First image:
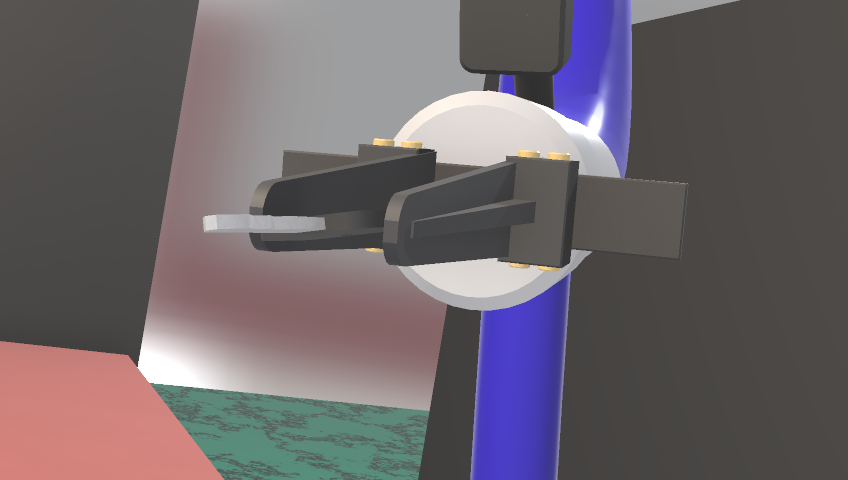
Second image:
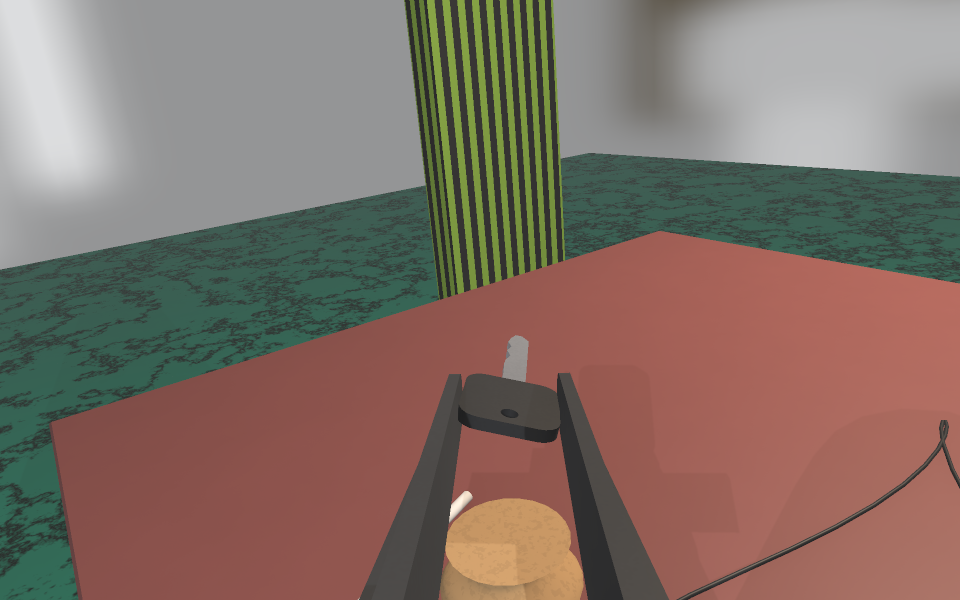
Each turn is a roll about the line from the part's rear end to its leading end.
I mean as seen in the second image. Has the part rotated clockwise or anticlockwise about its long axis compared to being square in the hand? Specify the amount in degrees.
12° clockwise
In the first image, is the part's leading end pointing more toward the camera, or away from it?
toward
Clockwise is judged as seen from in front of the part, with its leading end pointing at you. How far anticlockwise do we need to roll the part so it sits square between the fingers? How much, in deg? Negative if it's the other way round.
-12
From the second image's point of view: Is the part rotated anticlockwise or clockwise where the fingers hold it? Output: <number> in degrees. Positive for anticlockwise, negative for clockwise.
-12
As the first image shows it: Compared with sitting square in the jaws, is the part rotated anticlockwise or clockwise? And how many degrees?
12° anticlockwise
